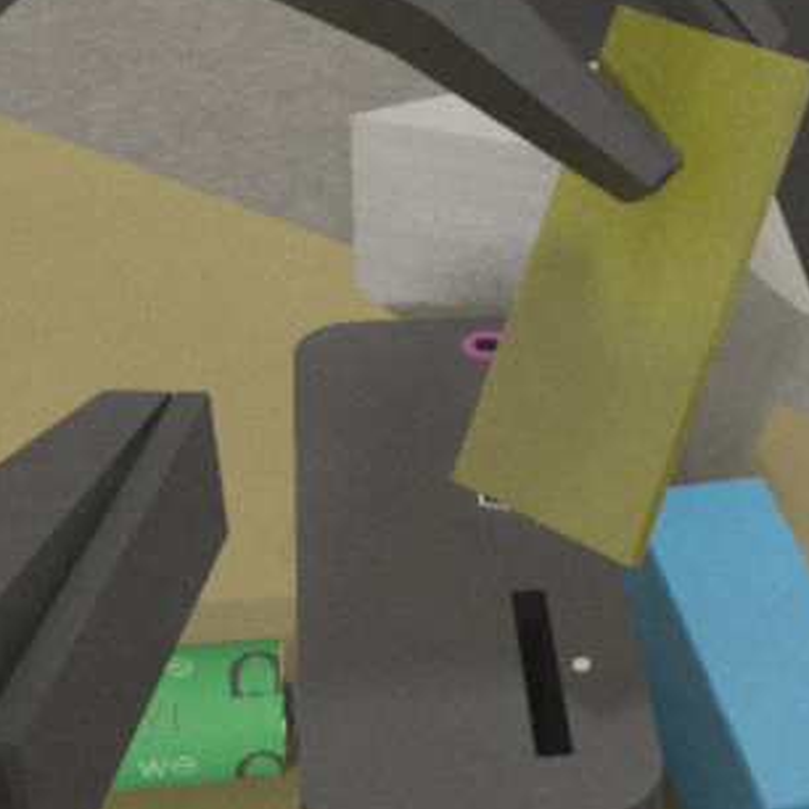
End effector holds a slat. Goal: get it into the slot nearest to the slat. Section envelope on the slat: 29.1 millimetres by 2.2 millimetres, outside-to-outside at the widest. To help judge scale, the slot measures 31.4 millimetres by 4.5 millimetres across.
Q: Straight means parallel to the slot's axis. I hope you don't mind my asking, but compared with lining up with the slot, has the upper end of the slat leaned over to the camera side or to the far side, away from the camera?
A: Far side

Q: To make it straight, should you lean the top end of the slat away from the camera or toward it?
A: toward

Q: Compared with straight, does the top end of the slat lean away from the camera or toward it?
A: away

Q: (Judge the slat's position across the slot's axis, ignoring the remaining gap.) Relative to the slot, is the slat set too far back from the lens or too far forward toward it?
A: Too far back from the lens, 5 mm.

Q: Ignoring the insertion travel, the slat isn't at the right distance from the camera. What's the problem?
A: It's too far from the camera.

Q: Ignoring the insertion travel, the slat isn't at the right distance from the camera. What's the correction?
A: Bring it closer to the camera.

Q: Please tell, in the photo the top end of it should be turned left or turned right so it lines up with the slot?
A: left
